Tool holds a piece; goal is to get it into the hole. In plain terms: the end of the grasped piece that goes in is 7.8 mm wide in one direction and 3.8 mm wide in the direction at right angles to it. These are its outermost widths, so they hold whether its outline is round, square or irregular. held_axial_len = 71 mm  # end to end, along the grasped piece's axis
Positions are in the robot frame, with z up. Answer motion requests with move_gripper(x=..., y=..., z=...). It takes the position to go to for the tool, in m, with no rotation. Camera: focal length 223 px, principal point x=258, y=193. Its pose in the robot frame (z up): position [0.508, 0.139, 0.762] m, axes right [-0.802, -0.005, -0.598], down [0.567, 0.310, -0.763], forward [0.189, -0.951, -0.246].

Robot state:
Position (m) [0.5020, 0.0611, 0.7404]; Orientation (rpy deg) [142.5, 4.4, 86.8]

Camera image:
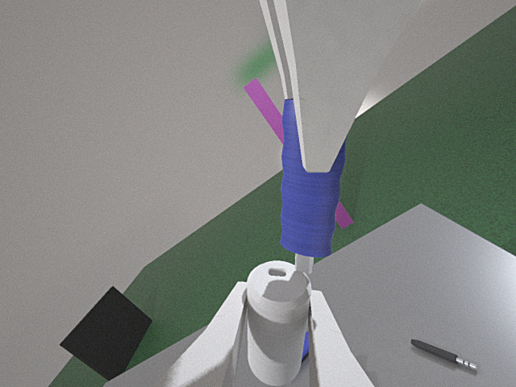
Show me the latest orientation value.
[142.5, 4.4, 86.8]
